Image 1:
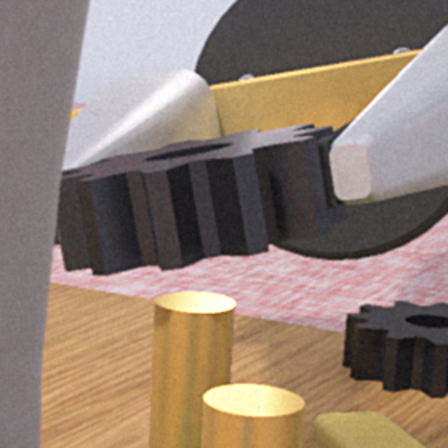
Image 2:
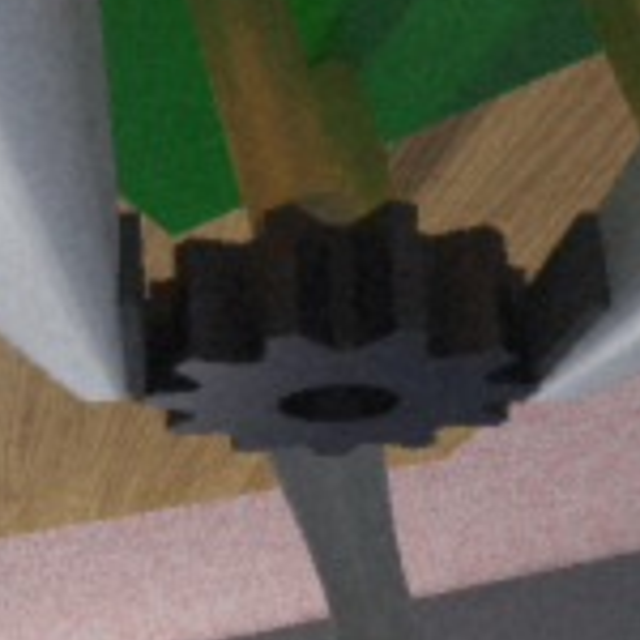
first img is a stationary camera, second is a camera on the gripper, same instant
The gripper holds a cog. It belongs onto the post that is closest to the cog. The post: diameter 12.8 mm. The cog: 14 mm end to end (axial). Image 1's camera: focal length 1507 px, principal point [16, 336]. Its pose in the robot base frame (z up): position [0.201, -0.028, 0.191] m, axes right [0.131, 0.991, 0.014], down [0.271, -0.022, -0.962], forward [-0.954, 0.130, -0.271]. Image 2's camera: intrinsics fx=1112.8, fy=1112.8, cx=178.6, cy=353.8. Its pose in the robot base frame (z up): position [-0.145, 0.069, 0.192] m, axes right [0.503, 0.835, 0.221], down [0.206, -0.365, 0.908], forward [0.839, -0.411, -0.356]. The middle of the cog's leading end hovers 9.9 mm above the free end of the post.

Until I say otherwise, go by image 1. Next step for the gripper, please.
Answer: Swing the cog's back end 12° right and 3° toward the camera, pivoting on its leading end. Shift the cog 1.0 mm left and 0.5 mm away from the camera. Then slide it straight on.
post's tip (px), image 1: [194, 301]
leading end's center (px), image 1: [203, 242]
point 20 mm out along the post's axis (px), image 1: [200, 177]
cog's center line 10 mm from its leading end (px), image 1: [192, 179]
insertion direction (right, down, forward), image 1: [-0.01, 0.96, 0.27]
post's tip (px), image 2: [302, 220]
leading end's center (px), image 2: [332, 290]
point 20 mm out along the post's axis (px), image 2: [347, 368]
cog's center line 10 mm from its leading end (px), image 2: [336, 368]
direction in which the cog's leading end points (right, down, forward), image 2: [0.00, -0.93, 0.36]
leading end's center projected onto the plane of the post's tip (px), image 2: [310, 219]
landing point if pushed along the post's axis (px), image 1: [200, 303]
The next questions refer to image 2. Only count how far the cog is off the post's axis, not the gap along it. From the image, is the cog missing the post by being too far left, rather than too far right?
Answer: No
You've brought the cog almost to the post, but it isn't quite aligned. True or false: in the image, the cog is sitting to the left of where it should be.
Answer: False
